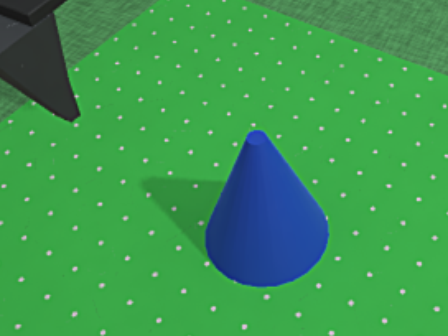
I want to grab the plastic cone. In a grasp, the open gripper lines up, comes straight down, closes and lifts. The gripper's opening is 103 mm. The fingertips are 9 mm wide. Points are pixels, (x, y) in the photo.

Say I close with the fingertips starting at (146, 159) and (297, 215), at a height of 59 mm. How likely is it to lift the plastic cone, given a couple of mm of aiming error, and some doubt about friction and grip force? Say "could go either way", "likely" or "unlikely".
unlikely
